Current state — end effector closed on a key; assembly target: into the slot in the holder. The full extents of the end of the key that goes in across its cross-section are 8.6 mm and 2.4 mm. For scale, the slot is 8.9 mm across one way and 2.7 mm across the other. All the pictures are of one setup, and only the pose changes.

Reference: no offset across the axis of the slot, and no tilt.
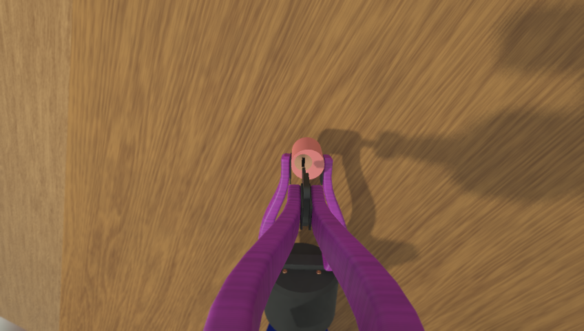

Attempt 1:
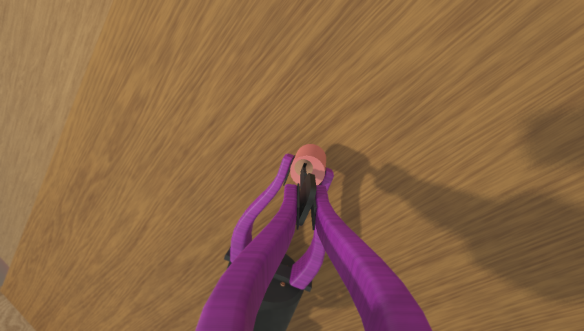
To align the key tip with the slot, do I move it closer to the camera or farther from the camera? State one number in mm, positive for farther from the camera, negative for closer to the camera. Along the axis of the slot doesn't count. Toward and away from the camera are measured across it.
-0.1

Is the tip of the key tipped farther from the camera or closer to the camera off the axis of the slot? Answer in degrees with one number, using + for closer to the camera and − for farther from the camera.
+1

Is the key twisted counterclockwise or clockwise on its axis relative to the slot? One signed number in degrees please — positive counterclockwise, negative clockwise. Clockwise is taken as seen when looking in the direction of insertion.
-1

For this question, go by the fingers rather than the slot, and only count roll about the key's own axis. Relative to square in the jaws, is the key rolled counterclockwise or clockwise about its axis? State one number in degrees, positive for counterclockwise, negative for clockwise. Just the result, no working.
-17

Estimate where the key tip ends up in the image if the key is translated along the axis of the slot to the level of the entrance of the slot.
(303, 168)

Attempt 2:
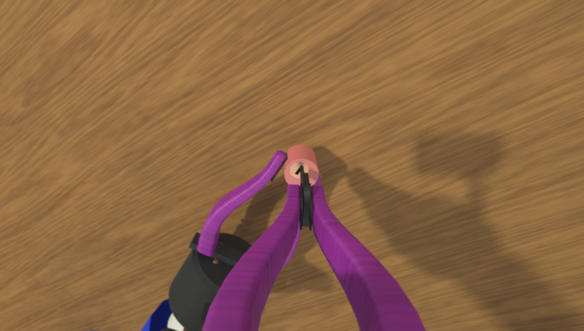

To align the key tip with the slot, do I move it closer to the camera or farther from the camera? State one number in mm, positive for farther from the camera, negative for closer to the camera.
+2.8

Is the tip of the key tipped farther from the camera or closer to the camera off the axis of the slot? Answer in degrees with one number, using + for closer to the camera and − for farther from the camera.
0

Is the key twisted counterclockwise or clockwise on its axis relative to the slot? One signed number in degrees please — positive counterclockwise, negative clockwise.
+32

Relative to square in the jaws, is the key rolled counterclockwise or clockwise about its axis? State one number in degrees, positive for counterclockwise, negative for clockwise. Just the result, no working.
0

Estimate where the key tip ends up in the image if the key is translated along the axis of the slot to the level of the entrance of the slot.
(301, 166)

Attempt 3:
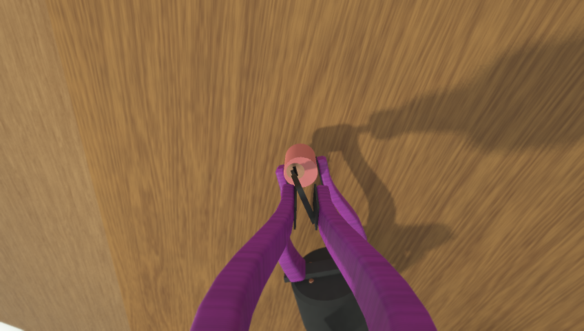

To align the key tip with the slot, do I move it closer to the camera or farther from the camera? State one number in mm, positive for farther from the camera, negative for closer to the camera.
+2.9

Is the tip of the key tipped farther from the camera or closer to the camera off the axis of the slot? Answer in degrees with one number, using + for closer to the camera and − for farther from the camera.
-3

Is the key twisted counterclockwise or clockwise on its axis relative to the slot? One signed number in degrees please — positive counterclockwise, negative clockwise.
+8

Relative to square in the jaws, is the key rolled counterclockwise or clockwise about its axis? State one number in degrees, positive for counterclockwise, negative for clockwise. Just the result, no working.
+24

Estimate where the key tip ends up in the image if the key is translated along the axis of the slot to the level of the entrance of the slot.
(292, 167)

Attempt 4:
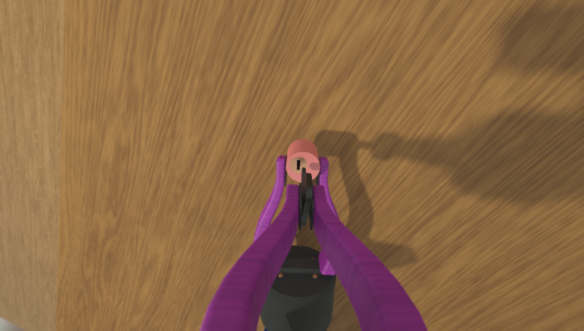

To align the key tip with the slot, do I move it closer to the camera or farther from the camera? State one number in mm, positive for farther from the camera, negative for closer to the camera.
+0.2

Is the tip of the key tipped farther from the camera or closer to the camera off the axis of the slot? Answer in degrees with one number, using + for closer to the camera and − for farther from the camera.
0

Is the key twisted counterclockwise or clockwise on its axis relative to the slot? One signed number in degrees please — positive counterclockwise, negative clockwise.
-8

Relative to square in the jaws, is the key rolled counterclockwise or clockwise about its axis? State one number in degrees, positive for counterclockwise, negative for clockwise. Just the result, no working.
-8

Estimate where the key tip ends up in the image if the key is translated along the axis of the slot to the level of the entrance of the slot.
(303, 164)

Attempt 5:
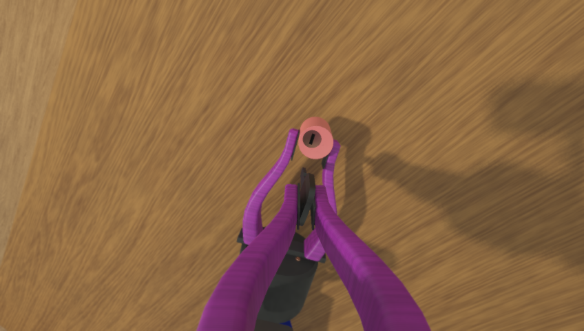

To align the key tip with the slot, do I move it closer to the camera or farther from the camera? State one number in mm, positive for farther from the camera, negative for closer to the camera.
-20.1

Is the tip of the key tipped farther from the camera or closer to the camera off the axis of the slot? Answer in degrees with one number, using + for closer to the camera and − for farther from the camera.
+1

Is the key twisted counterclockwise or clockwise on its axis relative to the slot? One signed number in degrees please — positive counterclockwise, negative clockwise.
-2

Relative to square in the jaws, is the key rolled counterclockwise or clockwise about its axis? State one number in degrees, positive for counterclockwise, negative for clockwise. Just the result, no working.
-15

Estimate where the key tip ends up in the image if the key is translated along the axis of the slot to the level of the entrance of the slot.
(303, 162)

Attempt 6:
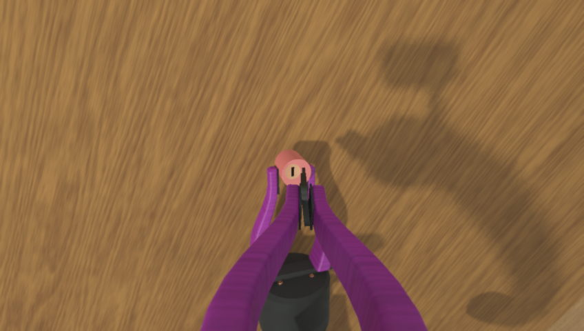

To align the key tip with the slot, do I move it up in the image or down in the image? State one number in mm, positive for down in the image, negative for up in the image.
+12.4

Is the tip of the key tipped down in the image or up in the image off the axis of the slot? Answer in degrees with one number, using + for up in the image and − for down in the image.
+5

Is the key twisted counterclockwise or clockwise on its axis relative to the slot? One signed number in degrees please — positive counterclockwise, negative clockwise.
+7

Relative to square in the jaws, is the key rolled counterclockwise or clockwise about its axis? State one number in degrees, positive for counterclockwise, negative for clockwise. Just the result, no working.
+7

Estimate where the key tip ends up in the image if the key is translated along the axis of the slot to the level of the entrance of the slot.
(294, 158)

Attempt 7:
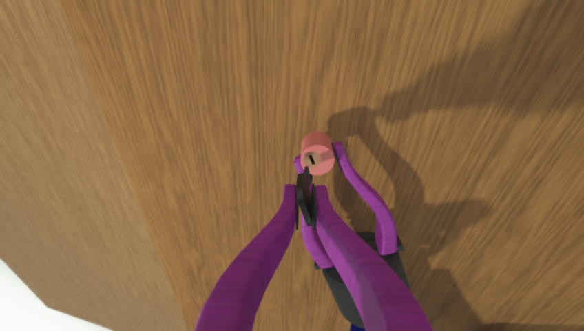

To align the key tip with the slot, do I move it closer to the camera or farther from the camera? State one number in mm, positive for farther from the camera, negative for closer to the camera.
-1.6

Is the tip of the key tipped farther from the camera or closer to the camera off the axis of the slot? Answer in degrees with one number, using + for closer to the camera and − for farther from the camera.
0

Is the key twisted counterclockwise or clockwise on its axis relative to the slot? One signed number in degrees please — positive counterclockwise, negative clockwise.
-6

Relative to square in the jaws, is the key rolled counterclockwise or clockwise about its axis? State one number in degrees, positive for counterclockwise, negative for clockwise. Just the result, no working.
+19

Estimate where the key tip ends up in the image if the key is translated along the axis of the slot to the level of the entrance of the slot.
(307, 161)
